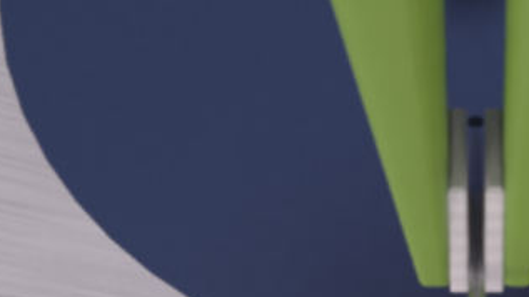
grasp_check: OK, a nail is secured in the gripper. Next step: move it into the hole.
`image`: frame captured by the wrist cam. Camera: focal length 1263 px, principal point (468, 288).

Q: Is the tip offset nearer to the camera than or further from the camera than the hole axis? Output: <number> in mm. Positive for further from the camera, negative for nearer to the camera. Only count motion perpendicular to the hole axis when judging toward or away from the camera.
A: -9
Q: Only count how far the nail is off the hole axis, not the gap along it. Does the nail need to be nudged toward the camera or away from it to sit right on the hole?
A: Away from it
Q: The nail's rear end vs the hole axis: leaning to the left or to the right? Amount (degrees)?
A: 1° left
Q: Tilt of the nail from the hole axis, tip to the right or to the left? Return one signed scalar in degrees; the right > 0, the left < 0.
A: 1
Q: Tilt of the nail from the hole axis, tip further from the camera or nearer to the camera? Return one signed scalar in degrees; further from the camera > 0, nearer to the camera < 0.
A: 1
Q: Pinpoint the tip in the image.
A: (475, 127)
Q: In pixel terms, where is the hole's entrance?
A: (475, 121)
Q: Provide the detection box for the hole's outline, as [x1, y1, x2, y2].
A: [466, 115, 484, 127]
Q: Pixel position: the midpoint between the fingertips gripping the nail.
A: (476, 252)
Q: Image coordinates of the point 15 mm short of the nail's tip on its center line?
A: (476, 213)
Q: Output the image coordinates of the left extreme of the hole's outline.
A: (466, 122)
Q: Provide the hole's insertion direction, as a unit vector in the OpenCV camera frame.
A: [-0.02, -0.81, 0.59]
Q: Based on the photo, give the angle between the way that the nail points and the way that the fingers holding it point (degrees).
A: 90
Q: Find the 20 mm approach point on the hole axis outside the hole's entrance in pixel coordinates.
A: (478, 231)
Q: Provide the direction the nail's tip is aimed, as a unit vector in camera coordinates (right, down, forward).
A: [0.00, -0.80, 0.60]
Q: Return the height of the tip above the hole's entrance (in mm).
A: 9
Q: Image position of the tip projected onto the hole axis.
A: (476, 171)
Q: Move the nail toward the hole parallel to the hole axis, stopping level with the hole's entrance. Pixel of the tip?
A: (474, 77)
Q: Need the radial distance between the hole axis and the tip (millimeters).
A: 9
